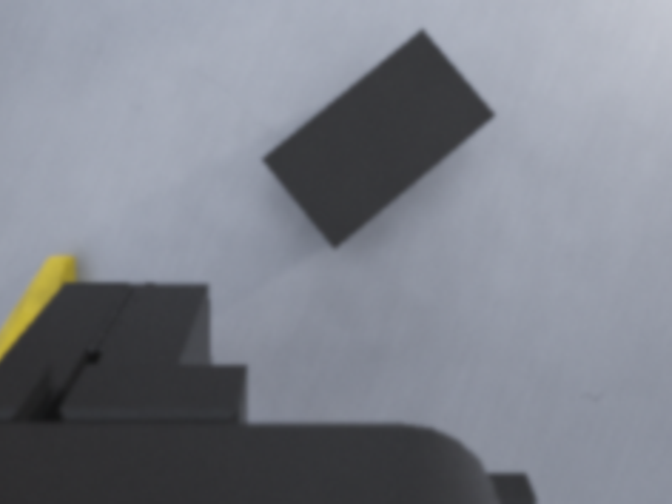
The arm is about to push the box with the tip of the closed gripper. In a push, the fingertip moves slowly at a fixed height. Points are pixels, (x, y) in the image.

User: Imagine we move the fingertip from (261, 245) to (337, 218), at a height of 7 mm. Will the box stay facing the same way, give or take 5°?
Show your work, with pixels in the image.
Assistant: In the image, it goes mostly right.
The center of mass is at (374, 143). Projected to the push's height, it's at (370, 148).
The push's line passes below the center of mass.
Pushing right, below the center of mass, turns it counterclockwise.
Answer: No.
